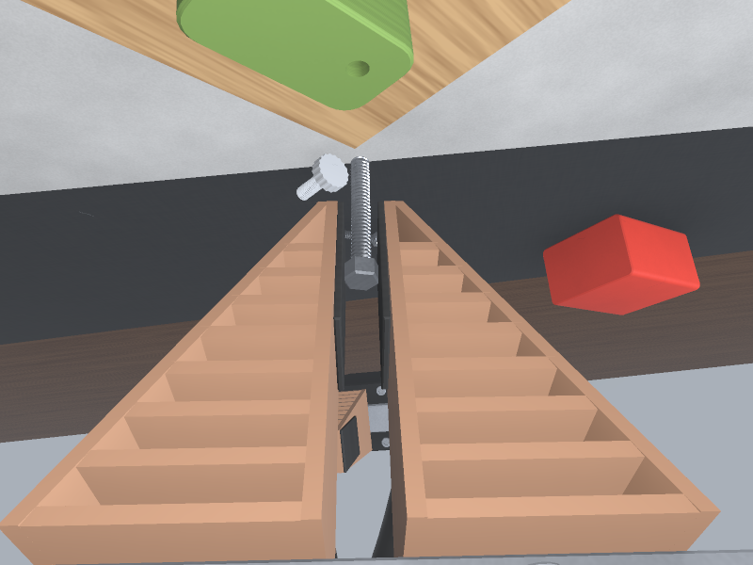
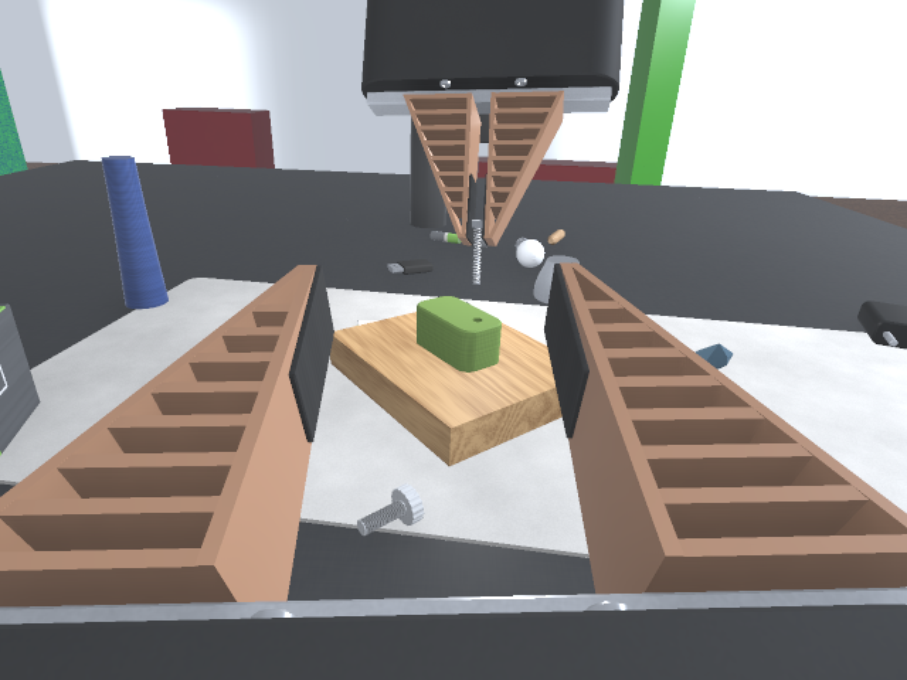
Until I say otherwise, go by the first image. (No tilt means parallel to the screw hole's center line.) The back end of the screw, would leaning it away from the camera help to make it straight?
Yes

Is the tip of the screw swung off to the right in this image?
Yes.

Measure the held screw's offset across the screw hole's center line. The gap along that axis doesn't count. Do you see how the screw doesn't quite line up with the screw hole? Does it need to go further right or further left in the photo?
It needs to go further right.

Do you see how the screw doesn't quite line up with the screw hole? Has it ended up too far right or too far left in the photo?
It's ended up too far left.

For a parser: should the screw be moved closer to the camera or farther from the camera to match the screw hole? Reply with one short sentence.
It should be moved closer to the camera.
